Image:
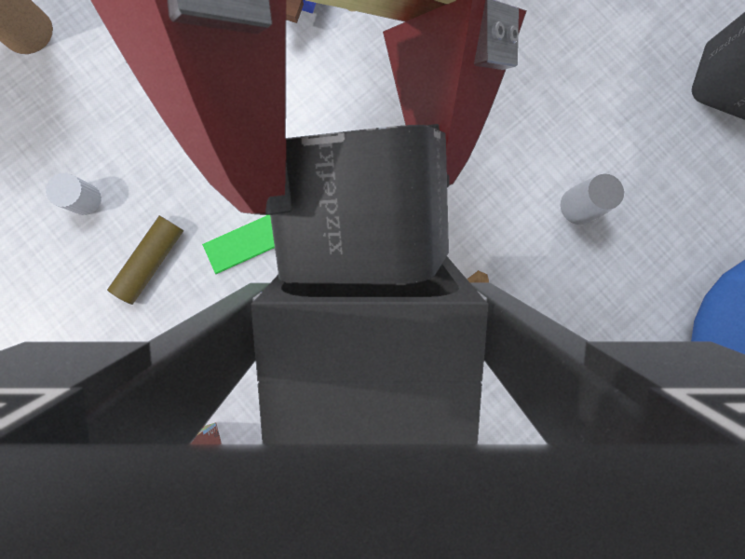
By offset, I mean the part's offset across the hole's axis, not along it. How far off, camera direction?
2.4 mm too close to the camera.
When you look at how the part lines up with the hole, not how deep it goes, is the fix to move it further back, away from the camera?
Yes
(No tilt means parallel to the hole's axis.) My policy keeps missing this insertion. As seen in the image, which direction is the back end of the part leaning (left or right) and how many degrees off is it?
Left, 4 degrees
